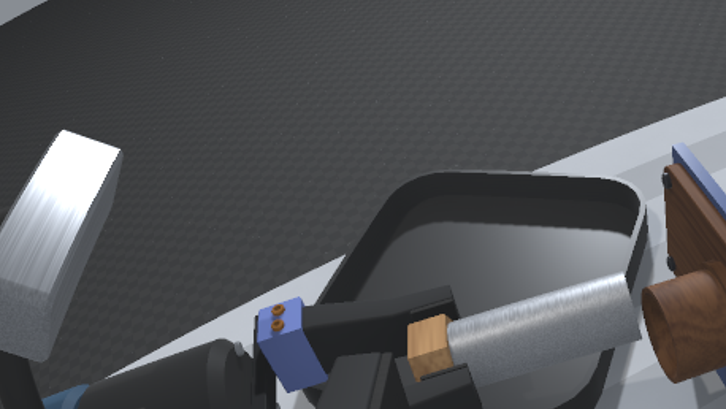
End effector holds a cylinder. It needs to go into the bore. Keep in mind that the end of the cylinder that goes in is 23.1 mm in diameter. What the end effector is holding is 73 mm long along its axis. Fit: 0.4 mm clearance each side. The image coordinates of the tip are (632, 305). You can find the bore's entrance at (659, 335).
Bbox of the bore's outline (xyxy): [645, 298, 674, 372]
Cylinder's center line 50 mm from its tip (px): (486, 348)
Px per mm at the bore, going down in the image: 3.2
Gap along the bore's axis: 2.5 mm
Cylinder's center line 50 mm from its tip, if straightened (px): (484, 353)
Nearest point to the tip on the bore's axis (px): (652, 338)

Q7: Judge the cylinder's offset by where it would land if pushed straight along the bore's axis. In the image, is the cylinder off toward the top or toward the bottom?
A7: Top

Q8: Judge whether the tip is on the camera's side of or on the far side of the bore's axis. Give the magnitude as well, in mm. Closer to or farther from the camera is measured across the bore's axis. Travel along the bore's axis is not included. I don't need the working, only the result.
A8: Far side, 12.4 mm

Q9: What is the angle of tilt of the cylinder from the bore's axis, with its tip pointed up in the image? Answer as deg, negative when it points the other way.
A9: -2

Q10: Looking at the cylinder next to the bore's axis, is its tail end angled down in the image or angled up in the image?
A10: Up

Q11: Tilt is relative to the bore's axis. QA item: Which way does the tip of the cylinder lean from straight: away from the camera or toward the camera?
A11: The tip leans 12° toward the camera.

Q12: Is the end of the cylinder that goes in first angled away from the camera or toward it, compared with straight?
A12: toward
